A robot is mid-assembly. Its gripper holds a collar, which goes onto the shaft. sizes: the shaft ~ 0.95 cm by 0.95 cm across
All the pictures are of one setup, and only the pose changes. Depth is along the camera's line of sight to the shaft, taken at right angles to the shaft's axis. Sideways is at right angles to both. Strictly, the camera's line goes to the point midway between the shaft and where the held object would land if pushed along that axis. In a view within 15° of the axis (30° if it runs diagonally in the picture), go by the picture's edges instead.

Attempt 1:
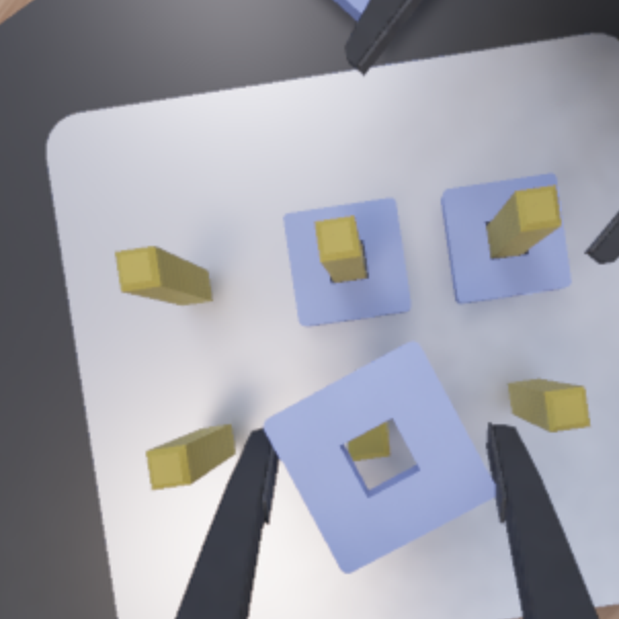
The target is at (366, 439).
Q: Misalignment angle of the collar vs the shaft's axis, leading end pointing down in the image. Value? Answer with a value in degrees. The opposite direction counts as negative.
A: 0

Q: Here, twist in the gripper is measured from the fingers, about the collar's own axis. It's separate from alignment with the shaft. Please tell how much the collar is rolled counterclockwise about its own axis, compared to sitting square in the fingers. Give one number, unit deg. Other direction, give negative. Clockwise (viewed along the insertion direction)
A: 27

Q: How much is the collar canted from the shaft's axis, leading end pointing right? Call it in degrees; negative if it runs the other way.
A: 0

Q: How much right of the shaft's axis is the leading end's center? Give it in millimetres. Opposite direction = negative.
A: 3

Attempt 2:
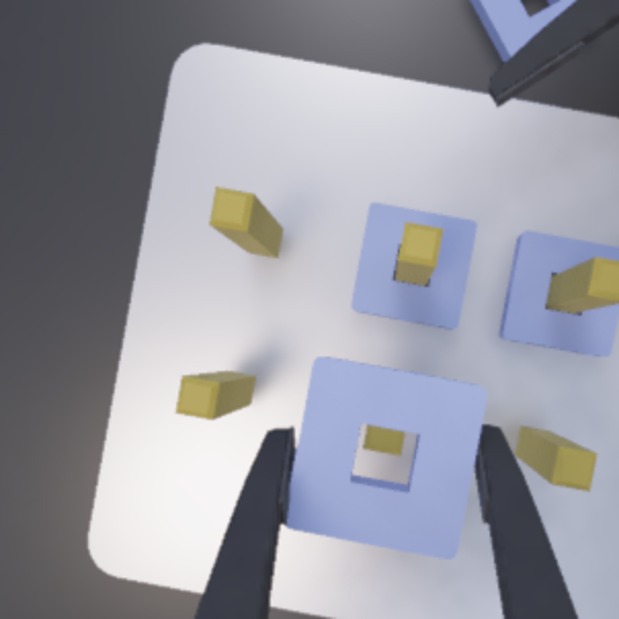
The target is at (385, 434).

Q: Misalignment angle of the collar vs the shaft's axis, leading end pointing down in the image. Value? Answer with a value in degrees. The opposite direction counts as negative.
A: 0

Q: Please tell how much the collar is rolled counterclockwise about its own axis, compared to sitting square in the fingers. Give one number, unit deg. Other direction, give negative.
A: -11

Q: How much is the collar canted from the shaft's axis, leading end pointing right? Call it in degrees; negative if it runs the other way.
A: 0

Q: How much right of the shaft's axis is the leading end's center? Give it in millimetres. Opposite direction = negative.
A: 0

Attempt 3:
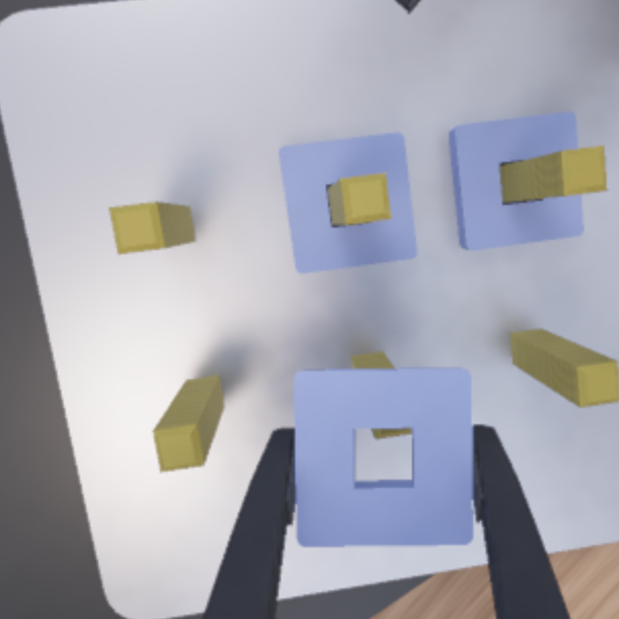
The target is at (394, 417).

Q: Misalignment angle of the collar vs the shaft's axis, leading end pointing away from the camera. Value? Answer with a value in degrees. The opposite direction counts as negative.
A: 12

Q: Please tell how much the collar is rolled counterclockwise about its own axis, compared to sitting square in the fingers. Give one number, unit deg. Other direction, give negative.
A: 0

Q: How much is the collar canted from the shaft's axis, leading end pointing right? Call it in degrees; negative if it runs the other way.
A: 2

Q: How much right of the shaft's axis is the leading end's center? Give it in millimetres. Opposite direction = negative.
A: -5

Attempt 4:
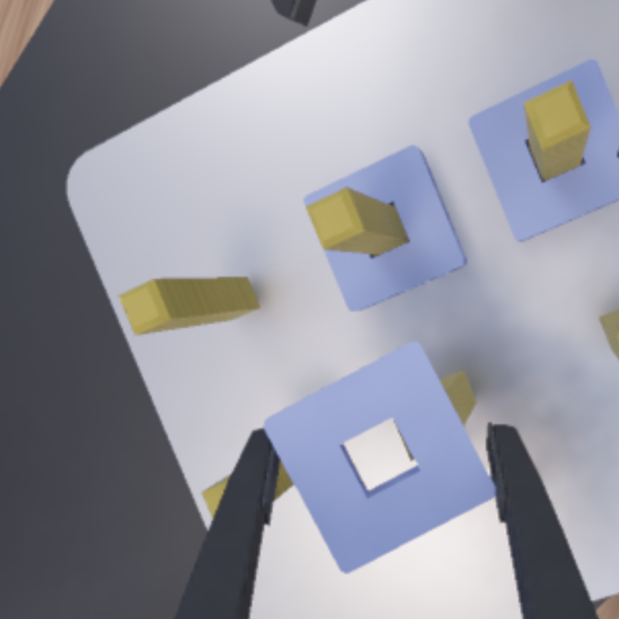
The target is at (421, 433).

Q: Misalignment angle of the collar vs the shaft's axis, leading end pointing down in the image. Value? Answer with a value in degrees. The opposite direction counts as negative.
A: 6

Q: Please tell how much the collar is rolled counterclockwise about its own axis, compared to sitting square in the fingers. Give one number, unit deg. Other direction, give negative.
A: 27

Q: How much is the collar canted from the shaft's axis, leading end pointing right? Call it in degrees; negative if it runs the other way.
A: -12

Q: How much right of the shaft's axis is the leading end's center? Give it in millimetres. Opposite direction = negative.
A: -8

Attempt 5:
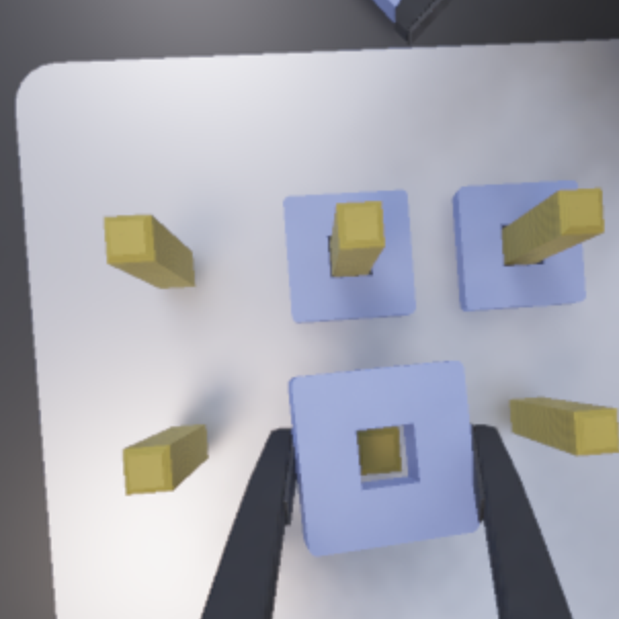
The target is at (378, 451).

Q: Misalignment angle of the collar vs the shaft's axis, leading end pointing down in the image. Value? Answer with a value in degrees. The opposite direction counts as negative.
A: 1

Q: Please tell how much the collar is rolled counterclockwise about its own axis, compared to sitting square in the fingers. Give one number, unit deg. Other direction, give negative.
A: 5

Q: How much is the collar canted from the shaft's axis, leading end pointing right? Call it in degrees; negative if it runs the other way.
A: -7

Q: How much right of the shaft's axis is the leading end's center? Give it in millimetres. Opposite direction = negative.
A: 0

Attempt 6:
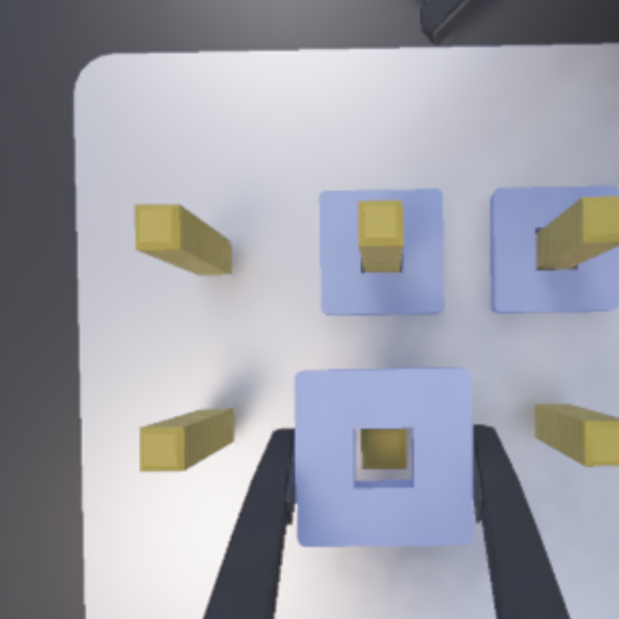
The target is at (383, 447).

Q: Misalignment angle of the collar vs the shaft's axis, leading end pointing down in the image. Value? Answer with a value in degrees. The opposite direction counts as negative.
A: 0

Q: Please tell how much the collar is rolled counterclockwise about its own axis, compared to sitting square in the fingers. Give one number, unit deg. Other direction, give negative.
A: 0

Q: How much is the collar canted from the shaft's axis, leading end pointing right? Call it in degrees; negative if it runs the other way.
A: 0

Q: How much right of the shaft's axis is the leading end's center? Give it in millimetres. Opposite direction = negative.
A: 0

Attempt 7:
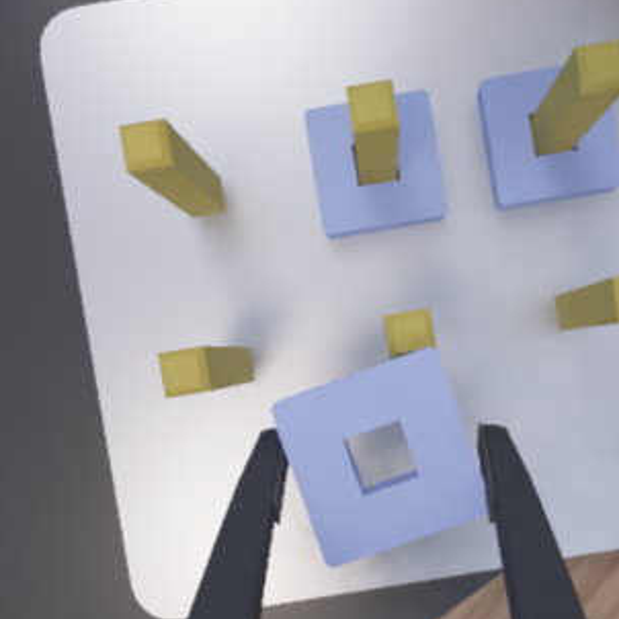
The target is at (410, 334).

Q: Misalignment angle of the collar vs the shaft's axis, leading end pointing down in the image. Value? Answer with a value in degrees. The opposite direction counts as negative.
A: 0

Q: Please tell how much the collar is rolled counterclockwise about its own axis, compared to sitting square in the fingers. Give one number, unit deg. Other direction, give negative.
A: 19

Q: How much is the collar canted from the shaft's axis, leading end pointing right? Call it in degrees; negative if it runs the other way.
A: 0

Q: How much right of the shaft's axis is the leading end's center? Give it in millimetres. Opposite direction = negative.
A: -6

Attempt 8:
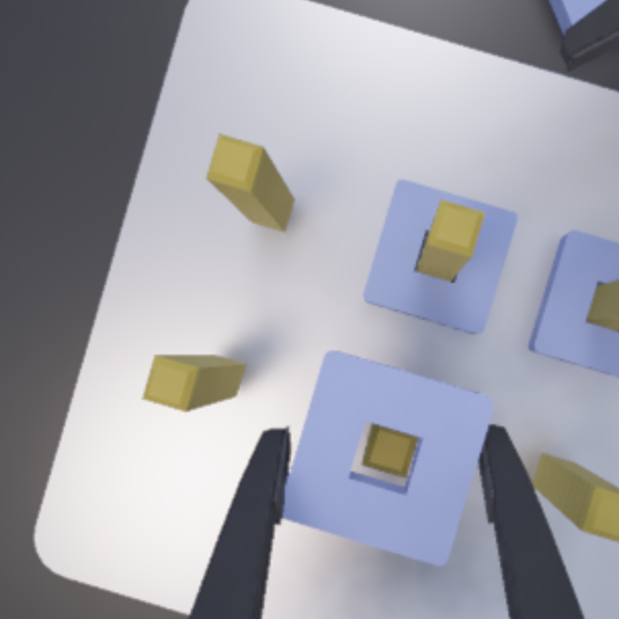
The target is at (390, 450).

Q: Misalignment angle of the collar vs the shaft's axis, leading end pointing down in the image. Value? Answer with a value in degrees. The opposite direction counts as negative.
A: 0

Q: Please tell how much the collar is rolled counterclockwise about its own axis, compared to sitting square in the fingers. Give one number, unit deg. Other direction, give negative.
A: -17

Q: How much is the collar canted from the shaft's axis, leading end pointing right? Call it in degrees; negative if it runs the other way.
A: 0

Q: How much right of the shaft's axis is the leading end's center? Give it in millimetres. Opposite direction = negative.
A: -1
